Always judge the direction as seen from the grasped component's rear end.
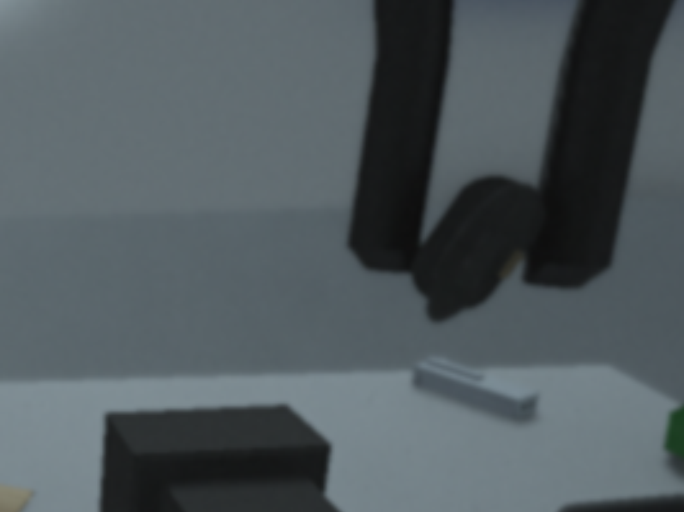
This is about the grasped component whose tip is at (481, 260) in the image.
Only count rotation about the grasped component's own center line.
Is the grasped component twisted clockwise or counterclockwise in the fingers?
Counterclockwise
